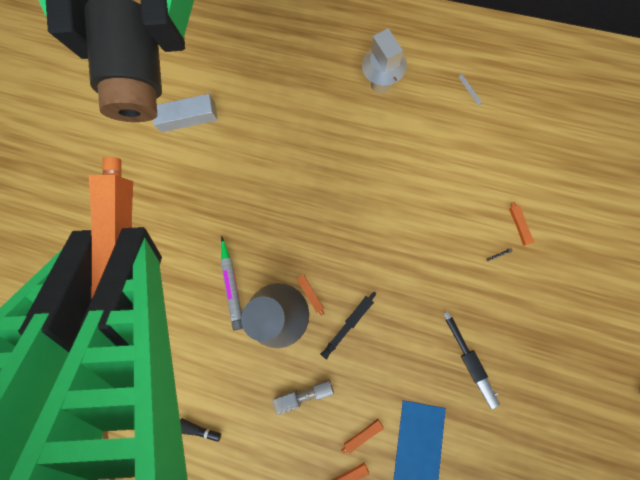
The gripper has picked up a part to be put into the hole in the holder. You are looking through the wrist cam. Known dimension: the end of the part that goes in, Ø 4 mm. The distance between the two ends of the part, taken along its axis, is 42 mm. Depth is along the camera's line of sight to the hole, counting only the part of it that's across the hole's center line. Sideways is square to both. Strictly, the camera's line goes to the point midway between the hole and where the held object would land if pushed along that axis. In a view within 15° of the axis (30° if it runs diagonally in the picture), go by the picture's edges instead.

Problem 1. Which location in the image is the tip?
(112, 158)

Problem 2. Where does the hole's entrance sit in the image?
(129, 113)

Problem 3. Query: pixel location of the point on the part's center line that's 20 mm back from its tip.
(112, 241)

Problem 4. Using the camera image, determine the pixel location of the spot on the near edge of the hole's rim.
(129, 109)

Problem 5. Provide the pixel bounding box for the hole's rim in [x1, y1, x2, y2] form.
[118, 109, 139, 116]

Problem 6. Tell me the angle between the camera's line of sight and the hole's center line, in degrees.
69°

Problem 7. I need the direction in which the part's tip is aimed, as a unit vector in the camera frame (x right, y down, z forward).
[-0.01, -1.00, 0.01]

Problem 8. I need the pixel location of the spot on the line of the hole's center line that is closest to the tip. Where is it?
(133, 158)

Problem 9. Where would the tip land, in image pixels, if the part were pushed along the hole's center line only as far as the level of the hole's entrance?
(108, 112)

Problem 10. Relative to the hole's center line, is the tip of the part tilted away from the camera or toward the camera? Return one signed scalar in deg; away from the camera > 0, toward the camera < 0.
-3

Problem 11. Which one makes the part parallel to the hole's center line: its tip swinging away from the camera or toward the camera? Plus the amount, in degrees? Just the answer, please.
away, 3°

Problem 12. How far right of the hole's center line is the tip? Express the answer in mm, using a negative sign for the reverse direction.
-4.5

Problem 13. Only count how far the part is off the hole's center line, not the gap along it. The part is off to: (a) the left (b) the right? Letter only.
a

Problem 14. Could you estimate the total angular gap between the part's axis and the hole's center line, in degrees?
4°
